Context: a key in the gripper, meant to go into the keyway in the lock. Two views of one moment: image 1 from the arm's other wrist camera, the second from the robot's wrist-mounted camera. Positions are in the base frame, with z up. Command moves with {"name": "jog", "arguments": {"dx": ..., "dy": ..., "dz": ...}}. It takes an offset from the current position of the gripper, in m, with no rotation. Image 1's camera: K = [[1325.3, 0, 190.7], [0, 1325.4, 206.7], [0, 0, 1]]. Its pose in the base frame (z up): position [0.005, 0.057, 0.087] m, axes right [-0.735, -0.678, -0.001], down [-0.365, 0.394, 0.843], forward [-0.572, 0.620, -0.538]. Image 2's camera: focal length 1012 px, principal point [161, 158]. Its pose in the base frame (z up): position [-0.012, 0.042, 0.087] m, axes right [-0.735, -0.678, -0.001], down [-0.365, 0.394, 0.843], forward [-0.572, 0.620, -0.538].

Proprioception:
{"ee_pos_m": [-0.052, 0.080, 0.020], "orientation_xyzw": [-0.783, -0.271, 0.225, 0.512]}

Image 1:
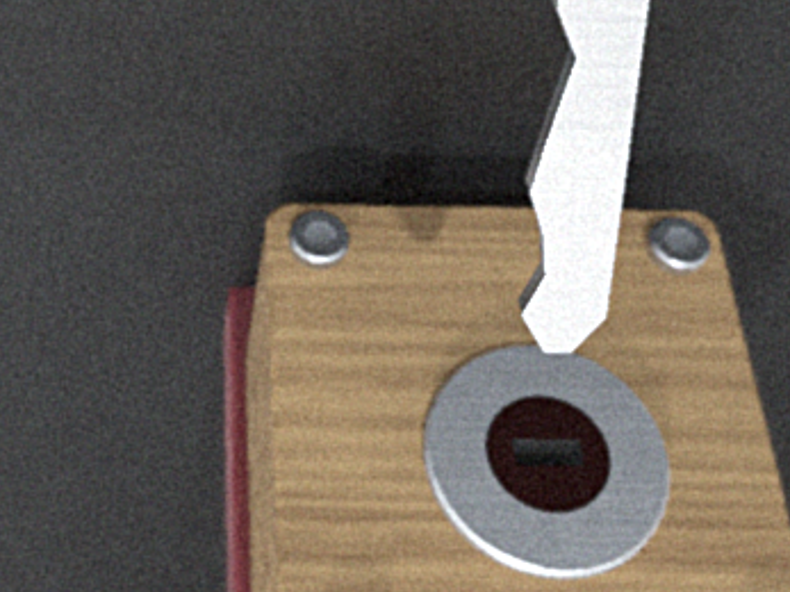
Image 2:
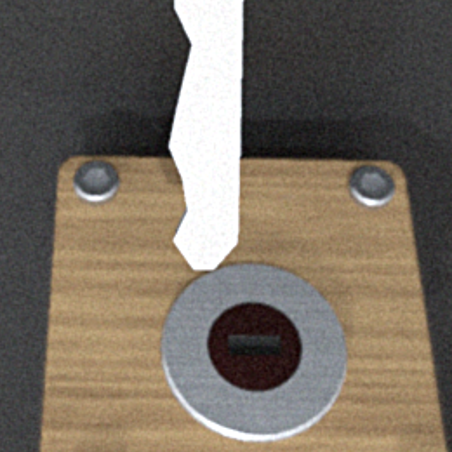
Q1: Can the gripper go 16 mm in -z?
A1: {"name": "jog", "arguments": {"dx": 0.000, "dy": 0.000, "dz": -0.016}}
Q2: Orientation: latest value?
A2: [-0.783, -0.271, 0.225, 0.512]
